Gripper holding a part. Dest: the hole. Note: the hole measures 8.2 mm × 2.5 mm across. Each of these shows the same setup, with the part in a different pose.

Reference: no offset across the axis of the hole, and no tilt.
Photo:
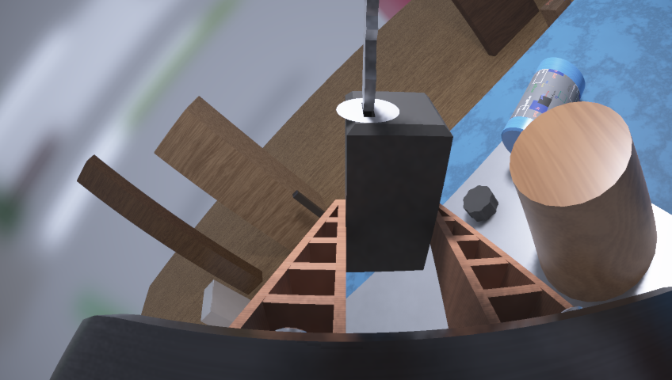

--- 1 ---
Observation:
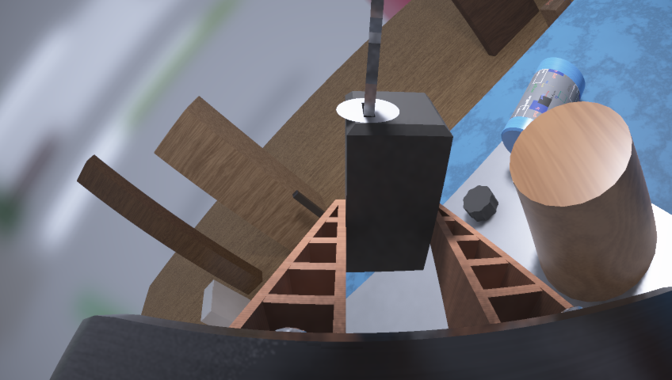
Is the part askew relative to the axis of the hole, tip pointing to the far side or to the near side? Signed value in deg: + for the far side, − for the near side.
1
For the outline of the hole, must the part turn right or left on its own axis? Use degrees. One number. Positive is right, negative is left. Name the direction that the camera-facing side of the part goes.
7
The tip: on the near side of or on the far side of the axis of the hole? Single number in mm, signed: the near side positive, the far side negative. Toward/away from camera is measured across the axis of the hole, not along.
2.7
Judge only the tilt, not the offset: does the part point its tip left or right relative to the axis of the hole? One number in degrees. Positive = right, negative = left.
-2
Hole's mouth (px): x=368, y=109
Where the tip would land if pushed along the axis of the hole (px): x=368, y=114
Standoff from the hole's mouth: 0.2 mm

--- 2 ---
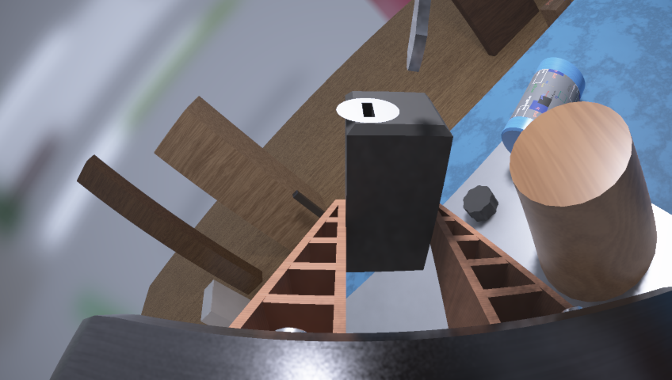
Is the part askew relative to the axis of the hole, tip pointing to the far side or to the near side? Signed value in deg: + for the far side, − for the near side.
-1
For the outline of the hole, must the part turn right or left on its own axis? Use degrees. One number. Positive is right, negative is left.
5
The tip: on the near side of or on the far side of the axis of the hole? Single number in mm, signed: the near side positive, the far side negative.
0.7
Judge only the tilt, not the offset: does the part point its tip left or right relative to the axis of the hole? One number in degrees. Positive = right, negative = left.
-5
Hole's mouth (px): x=368, y=109
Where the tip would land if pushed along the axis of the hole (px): x=408, y=113
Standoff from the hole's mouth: 10.1 mm

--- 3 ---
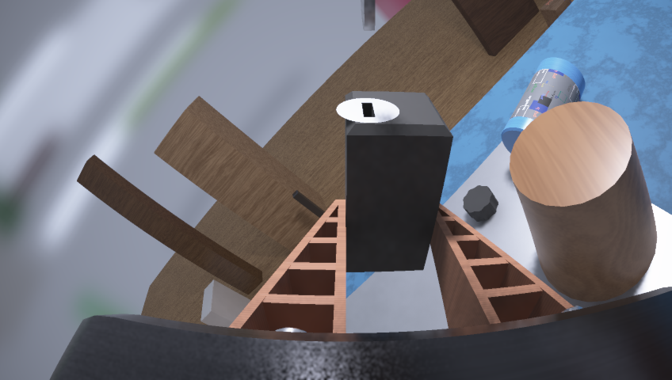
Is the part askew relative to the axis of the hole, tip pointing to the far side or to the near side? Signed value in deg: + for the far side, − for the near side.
4
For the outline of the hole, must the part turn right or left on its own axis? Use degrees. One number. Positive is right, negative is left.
-2
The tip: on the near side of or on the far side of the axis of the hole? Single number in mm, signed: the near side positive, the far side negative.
-5.1
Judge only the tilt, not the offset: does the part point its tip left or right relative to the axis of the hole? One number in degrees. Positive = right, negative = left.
3
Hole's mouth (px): x=368, y=109
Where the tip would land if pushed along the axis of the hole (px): x=366, y=101
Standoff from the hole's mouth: 17.1 mm

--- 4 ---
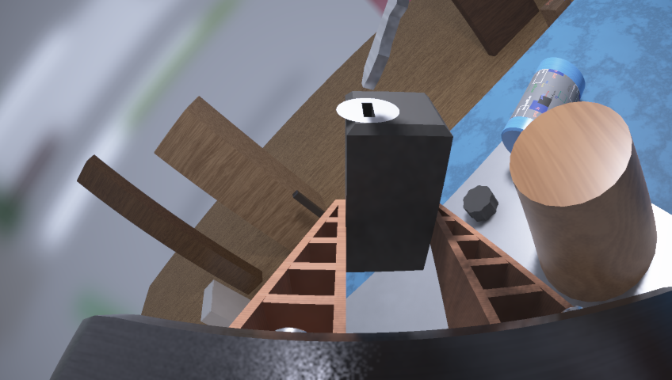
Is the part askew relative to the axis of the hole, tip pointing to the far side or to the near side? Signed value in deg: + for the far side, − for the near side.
-1
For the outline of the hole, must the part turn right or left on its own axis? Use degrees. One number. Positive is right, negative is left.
-4
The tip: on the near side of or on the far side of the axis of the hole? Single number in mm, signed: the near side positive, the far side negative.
2.0
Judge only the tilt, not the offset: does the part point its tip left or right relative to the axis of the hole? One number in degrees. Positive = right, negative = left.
-17
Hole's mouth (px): x=368, y=109
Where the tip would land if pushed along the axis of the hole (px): x=366, y=113
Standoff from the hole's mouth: 6.1 mm
